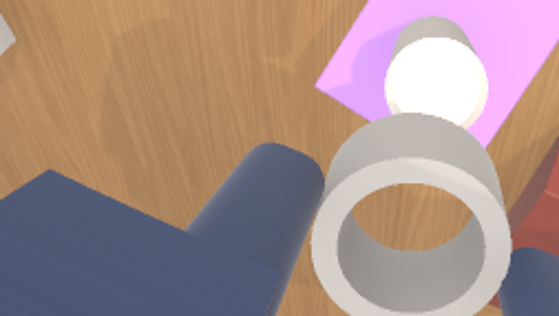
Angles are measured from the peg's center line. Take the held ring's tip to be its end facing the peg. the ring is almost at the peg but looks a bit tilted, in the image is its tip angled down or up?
its tip is angled up.
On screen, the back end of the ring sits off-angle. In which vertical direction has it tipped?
Down
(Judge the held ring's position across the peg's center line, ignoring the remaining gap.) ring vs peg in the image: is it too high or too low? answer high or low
low
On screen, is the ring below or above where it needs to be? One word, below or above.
below
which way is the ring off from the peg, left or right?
left
